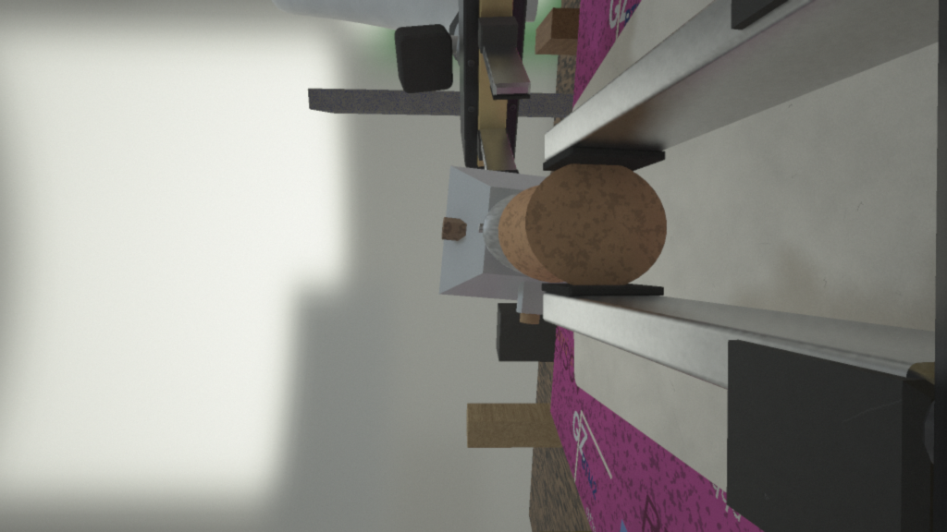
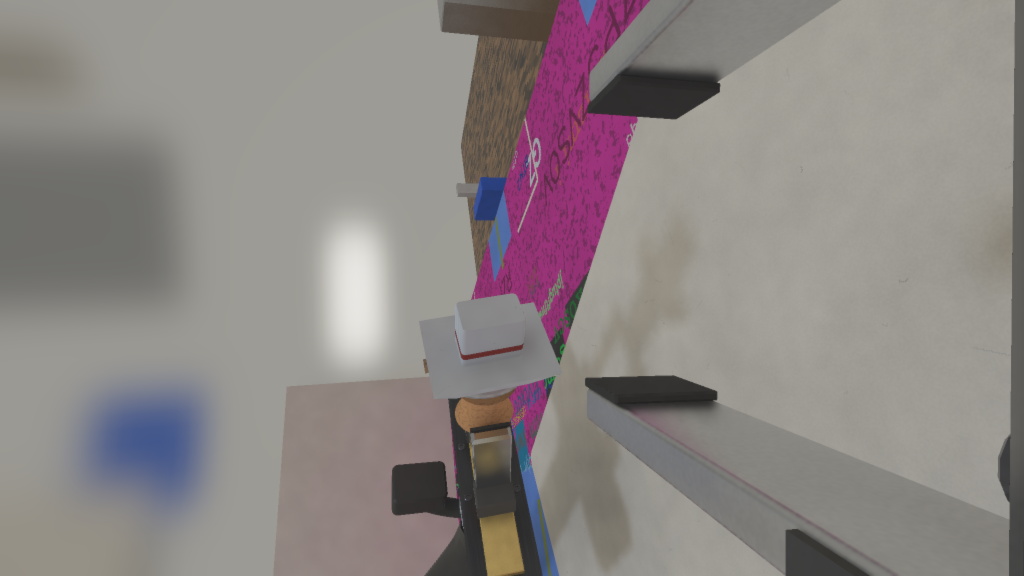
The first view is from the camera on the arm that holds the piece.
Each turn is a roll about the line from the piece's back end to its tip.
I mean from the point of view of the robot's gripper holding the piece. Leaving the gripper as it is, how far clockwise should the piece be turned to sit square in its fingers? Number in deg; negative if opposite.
-5

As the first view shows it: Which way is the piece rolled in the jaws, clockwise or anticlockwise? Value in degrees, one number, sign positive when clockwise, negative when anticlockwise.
5

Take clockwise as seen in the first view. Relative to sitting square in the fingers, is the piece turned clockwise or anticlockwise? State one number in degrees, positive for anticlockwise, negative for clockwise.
-5

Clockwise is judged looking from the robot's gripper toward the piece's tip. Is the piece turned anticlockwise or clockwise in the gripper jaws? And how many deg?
clockwise, 5°
